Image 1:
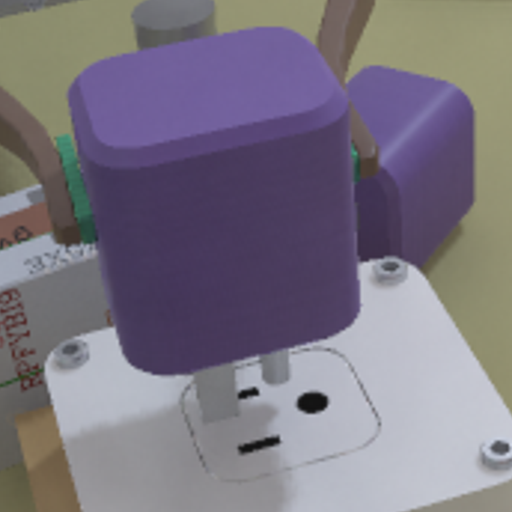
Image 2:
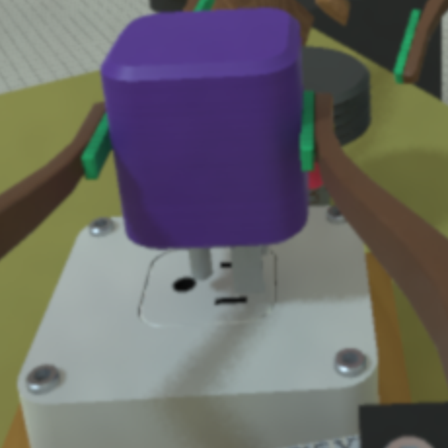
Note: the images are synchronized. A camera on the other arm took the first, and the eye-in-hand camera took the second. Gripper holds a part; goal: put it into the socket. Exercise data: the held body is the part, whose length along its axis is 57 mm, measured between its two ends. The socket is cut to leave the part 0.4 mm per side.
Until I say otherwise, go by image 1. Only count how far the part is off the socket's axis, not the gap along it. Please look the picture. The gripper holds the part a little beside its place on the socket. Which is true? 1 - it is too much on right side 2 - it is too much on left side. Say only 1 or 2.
2

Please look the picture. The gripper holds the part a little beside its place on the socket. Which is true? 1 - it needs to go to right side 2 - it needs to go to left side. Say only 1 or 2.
1

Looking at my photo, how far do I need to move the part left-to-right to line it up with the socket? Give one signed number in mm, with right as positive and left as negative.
+5 mm

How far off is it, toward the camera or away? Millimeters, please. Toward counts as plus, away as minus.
-2 mm
